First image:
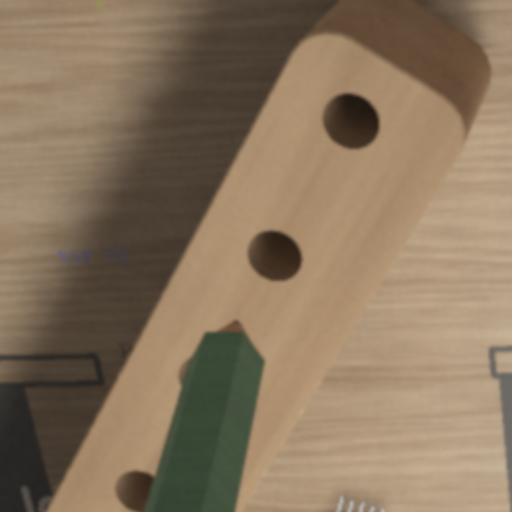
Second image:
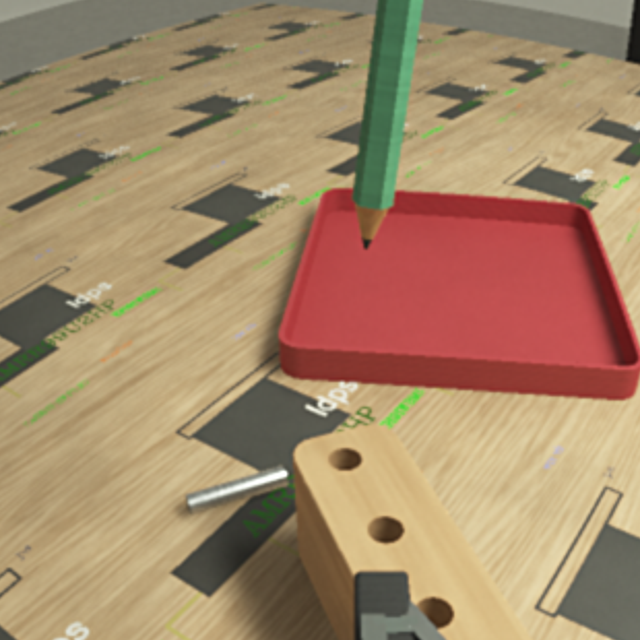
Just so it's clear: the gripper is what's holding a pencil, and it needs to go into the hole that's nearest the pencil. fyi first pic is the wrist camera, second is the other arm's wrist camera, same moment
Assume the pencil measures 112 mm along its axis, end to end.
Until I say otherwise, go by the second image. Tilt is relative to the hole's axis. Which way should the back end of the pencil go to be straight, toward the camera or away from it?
Toward the camera, by 6°.
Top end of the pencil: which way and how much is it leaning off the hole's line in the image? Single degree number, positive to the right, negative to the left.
6°
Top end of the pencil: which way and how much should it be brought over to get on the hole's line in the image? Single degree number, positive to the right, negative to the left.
-6°
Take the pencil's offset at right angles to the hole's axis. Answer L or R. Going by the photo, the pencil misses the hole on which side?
R
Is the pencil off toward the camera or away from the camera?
toward the camera
